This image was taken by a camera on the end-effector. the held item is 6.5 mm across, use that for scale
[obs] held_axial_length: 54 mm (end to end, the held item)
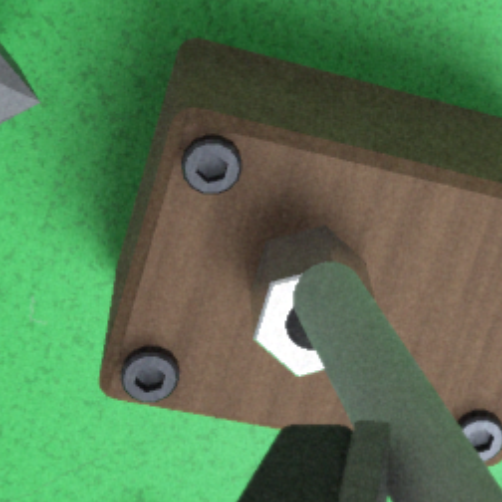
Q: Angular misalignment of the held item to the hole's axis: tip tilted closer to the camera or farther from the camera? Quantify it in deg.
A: farther, 4.3°
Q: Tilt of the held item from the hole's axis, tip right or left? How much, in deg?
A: left, 7.7°
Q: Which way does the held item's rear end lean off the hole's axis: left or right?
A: right
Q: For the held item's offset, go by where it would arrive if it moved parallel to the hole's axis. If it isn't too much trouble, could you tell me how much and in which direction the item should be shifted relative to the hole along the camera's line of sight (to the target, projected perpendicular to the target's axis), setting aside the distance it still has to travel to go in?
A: 15.0 mm away from the camera
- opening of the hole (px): (315, 323)
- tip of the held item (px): (327, 295)
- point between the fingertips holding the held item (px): (472, 458)
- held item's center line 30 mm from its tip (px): (414, 443)
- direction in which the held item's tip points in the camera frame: [-0.32, -0.21, 0.92]
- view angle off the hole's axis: 27.6°
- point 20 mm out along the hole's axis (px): (330, 418)
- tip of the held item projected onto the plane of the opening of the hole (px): (309, 198)
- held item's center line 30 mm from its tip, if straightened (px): (362, 485)
